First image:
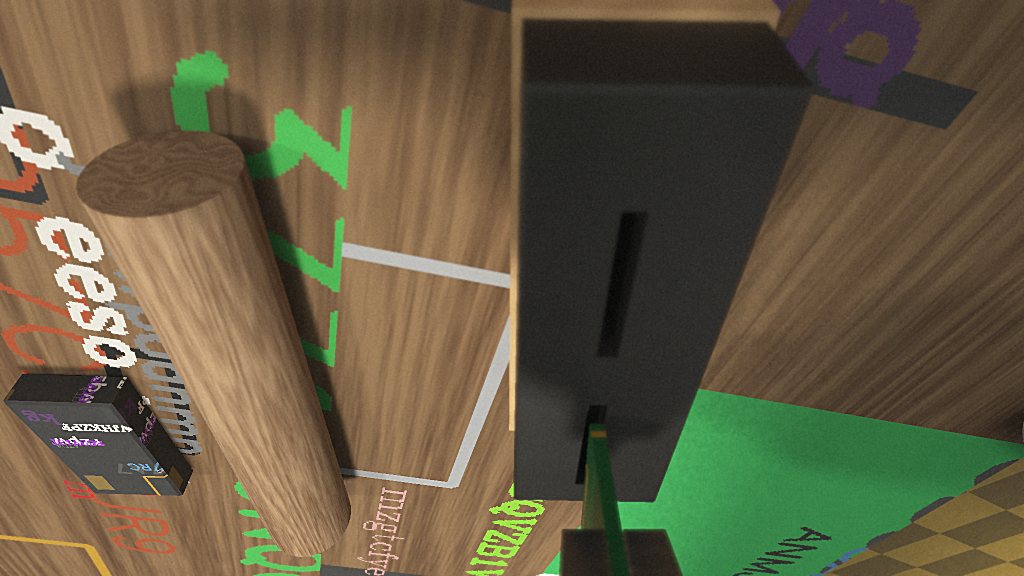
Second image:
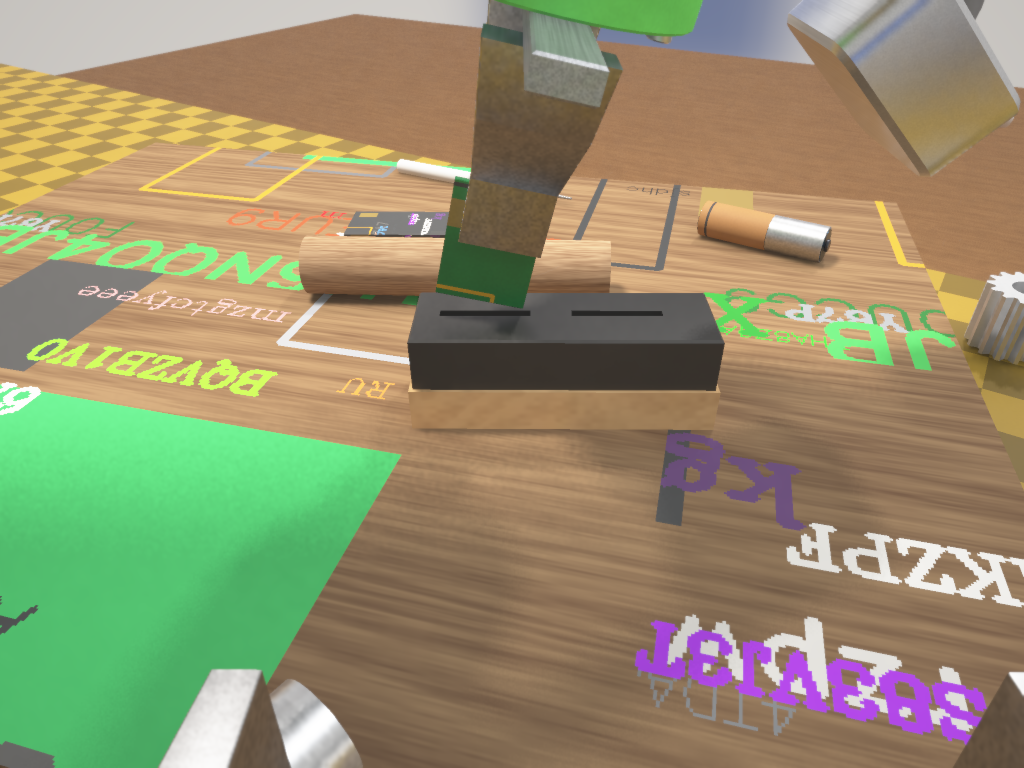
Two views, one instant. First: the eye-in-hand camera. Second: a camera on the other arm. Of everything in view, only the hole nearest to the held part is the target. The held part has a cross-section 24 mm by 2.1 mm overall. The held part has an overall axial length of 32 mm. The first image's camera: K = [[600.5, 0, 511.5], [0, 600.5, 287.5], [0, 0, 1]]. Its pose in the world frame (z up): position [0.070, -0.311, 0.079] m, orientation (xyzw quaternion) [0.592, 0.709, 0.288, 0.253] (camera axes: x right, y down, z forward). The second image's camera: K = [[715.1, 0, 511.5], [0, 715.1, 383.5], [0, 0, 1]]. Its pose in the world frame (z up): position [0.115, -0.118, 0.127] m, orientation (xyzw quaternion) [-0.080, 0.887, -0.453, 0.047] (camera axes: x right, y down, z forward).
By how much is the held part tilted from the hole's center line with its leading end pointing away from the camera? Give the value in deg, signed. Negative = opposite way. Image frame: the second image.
1.4
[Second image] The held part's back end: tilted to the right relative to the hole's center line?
yes
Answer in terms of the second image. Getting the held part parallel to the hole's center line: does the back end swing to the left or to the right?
left
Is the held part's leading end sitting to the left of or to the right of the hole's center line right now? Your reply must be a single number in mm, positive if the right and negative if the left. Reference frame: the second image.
-1
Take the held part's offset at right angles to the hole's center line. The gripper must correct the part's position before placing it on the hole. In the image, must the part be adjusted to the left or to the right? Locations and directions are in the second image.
To the right
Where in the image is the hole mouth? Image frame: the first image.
[589, 448]
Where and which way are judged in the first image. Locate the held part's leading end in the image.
[591, 477]
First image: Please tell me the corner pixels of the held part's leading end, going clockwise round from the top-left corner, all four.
[589, 423], [603, 423], [592, 525], [580, 525]
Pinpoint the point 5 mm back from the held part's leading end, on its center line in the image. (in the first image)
[594, 503]
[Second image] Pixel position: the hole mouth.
[485, 313]
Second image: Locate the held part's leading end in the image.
[479, 299]
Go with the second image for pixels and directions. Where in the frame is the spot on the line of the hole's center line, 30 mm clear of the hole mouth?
[481, 208]
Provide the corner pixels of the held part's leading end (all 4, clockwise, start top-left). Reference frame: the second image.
[435, 288], [522, 305], [522, 309], [435, 292]
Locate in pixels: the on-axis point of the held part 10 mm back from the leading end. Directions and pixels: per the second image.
[486, 266]
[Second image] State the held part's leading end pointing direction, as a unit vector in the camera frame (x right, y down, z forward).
[-0.21, 0.79, 0.58]
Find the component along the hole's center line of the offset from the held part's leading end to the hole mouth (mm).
4
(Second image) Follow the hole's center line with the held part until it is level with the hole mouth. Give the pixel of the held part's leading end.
[480, 313]
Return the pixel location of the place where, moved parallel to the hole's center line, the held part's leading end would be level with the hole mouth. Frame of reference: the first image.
[589, 452]
